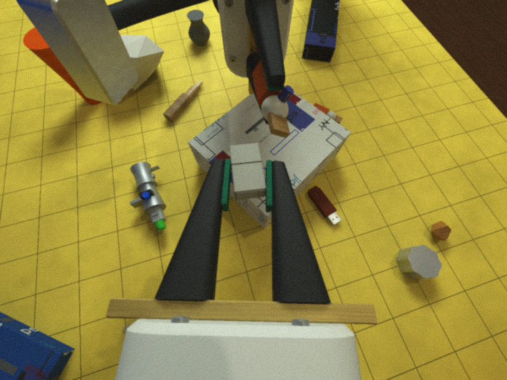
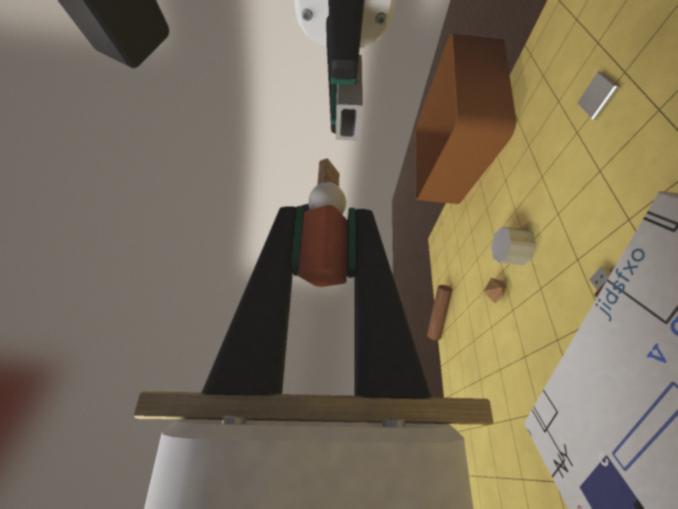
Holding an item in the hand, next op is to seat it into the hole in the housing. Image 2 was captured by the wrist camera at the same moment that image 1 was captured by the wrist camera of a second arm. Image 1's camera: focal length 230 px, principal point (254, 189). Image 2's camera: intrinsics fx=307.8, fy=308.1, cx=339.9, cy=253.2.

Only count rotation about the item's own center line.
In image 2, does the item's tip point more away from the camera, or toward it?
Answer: away
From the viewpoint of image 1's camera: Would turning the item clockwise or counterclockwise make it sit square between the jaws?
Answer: counterclockwise
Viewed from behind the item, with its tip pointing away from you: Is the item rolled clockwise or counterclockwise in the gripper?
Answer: counterclockwise
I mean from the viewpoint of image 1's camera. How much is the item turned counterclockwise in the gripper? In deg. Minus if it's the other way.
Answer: -30
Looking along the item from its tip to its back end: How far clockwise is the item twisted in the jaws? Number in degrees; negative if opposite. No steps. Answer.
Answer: 30
